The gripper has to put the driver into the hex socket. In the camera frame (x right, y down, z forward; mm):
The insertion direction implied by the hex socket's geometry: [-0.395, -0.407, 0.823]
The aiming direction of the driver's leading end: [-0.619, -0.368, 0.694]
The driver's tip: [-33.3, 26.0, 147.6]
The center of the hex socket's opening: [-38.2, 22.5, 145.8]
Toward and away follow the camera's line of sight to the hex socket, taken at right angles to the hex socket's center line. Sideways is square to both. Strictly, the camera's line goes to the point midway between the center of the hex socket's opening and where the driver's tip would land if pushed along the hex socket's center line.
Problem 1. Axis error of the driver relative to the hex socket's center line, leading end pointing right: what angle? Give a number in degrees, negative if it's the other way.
-15
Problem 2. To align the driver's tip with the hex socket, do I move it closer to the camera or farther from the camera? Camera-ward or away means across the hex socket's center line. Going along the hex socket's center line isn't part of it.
Closer
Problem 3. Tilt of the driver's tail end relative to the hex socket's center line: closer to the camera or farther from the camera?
Farther
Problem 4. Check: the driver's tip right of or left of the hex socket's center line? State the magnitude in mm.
3.8 mm right
